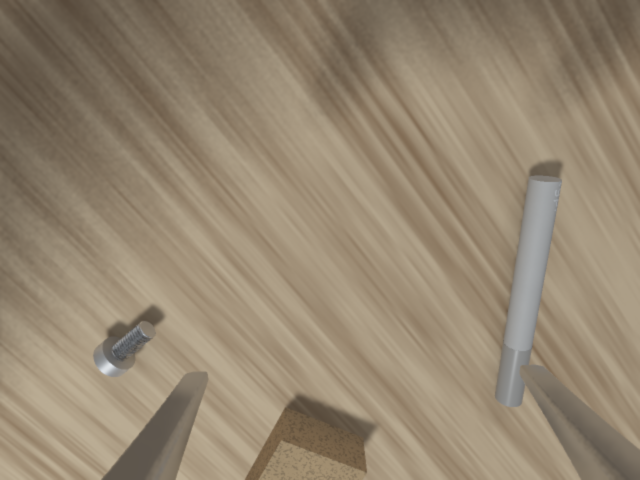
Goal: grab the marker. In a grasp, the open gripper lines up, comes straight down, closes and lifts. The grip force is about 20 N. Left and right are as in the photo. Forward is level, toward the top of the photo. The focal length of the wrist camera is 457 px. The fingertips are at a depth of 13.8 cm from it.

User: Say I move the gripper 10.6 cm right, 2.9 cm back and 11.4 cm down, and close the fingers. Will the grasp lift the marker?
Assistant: No

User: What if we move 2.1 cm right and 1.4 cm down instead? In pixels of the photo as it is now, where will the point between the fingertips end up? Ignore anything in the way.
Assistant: (421, 346)

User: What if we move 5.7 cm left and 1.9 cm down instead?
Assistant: (190, 338)

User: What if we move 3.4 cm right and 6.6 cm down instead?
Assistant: (428, 280)

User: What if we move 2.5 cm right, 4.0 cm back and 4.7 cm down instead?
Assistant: (409, 384)

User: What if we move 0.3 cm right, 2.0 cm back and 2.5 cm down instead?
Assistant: (364, 376)

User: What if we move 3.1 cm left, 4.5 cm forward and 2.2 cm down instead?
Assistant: (262, 208)

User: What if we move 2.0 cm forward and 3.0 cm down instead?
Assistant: (357, 270)
